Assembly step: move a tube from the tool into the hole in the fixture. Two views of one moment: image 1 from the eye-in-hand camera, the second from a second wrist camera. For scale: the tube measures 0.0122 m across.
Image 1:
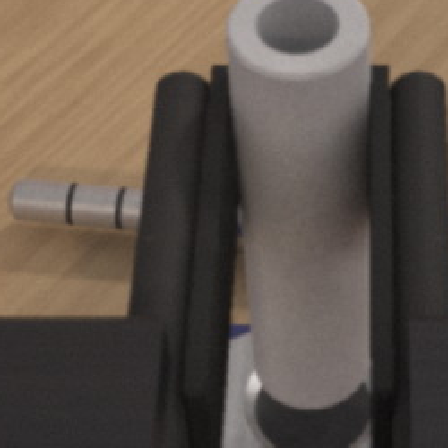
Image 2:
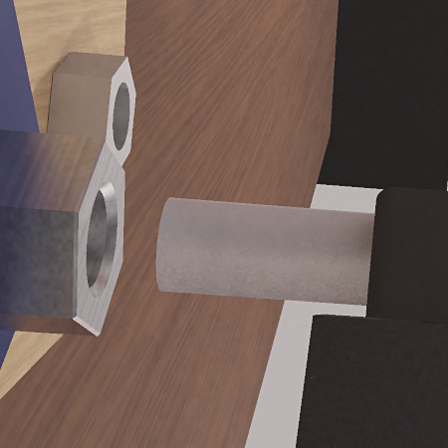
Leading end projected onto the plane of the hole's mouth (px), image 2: [102, 239]
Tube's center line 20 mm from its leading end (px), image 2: [321, 255]
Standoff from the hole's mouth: 8.1 mm
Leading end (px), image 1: [311, 358]
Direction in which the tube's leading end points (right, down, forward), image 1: [0.00, 0.71, 0.70]

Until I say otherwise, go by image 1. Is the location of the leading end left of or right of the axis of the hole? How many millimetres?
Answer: 0.0 mm
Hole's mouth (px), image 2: [102, 239]
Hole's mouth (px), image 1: [312, 400]
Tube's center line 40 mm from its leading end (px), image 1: [300, 103]
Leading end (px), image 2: [166, 244]
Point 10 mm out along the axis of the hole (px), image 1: [310, 348]
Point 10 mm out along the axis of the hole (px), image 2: [181, 245]
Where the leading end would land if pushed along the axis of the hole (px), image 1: [313, 400]
